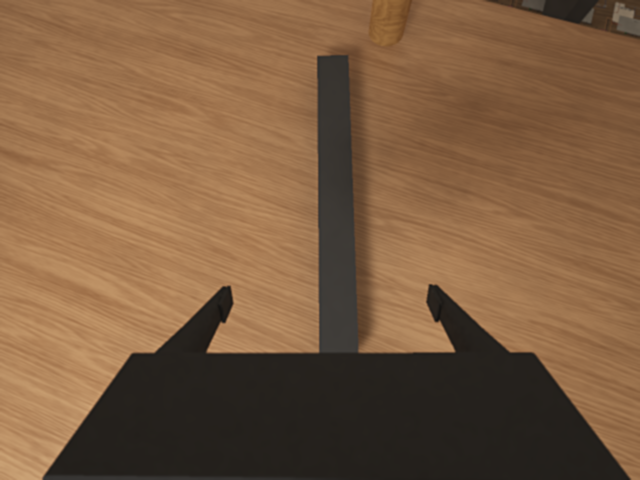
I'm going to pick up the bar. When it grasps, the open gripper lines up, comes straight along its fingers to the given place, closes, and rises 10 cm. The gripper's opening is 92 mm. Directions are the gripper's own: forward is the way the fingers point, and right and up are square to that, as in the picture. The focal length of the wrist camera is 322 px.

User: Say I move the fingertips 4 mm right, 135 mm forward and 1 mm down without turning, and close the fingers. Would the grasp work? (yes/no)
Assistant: yes
